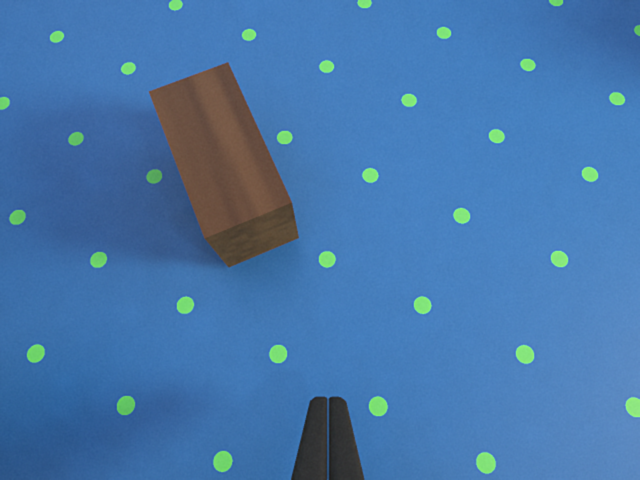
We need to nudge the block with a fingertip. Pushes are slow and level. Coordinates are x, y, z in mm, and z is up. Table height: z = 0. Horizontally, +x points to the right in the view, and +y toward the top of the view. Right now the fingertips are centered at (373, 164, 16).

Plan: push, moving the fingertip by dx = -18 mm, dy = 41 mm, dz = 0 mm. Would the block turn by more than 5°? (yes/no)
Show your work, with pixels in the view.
The push goes from (328, 405) to (250, 222).
In the view, it goes mostly up.
The center of mass is at (228, 169). Projected to the push's height, it's at (225, 163).
The push's line passes through the center of mass.
Pushing up, through the center of mass, slides it with almost no turn.
Answer: no
